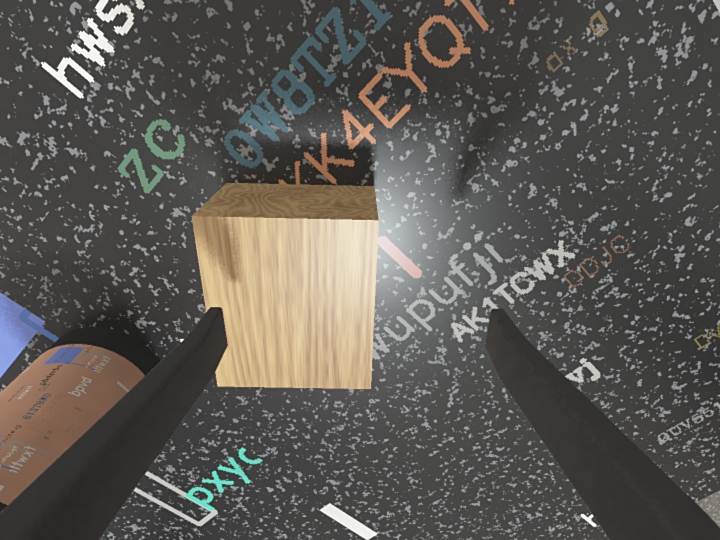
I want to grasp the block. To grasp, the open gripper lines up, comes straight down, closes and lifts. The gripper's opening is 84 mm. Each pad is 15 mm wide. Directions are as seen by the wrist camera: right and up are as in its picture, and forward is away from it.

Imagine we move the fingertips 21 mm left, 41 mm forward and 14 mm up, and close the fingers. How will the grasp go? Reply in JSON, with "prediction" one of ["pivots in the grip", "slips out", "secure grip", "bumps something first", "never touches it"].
{"prediction": "secure grip"}
